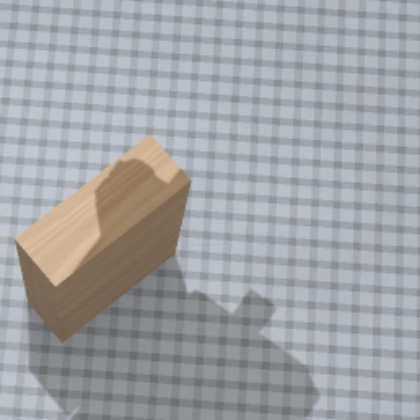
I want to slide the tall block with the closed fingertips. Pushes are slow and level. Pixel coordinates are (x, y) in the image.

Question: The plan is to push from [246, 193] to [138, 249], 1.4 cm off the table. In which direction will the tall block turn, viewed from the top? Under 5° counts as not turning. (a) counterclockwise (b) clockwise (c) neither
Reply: c
